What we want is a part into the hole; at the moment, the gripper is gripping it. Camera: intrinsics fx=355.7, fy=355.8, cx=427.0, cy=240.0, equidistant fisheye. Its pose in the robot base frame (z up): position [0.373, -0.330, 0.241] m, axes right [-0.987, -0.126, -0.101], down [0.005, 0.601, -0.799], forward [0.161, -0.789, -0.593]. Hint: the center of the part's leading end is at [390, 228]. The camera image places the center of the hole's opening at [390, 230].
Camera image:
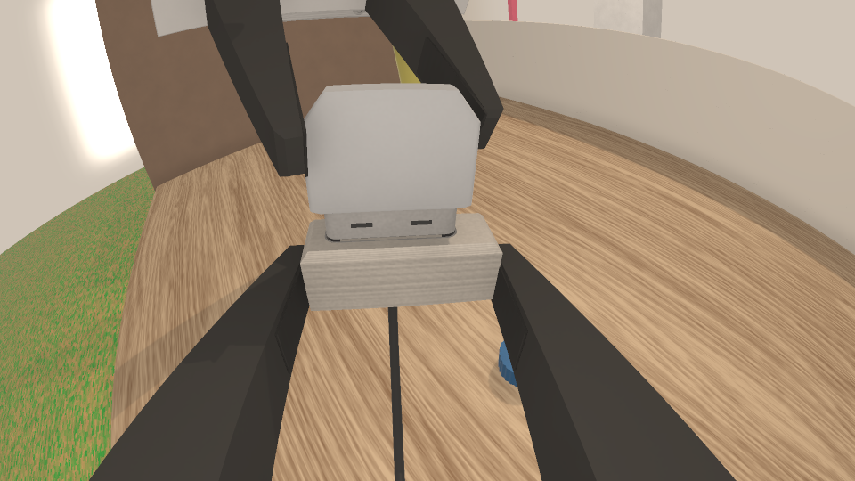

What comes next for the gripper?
It's lined up and straight, so push it straight in.

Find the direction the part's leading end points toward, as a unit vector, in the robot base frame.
[0.14, 0.06, -0.99]

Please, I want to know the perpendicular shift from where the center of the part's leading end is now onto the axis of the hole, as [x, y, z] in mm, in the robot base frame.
[0.0, 0.0, 0.0]

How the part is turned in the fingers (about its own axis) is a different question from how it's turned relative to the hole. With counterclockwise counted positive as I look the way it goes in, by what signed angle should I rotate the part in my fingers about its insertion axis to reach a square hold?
16.9°

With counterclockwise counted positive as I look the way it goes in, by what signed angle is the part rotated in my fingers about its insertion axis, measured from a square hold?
-16.9°
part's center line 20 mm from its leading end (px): [390, 144]
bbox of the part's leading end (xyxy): [327, 218, 453, 240]
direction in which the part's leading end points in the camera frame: [-0.04, 0.83, 0.56]

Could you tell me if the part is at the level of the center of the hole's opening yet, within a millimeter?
yes
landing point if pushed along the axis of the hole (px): [390, 230]
